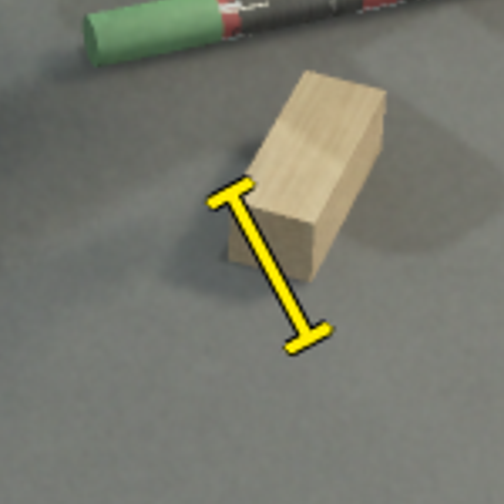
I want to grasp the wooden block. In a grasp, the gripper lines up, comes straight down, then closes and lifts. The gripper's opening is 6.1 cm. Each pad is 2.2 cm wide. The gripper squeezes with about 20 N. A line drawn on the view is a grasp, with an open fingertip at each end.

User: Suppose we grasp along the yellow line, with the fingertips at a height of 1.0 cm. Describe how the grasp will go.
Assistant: A finger hits the wooden block on the way in.
